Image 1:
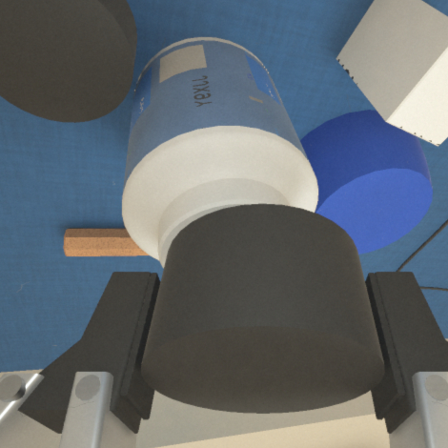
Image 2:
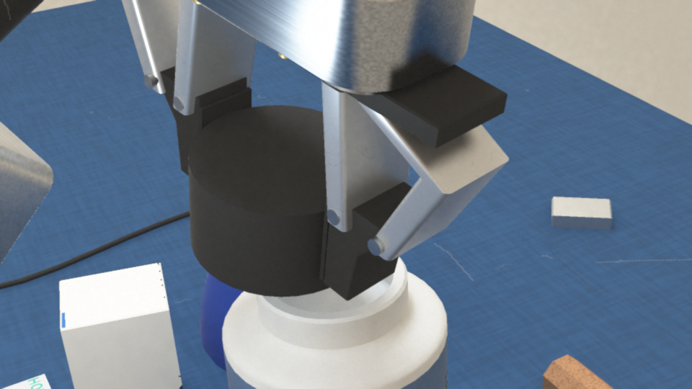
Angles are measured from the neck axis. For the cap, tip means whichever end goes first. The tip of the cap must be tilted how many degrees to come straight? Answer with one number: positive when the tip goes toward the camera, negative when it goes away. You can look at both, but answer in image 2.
+8.9°
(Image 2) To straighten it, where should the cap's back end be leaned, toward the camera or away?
It should be leaned away from the camera.
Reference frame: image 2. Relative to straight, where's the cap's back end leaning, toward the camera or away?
It's leaning toward the camera.
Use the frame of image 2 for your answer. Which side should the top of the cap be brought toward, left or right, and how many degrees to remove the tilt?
Left, 6.6°
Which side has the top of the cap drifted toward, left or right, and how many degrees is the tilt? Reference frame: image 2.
Right, 6.6°
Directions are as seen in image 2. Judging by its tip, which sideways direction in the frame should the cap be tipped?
Right
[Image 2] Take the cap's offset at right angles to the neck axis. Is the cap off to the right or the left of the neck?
It's off to the left.
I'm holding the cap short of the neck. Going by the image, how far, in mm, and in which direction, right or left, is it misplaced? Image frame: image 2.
15 mm, left
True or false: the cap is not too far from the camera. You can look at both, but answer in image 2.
True
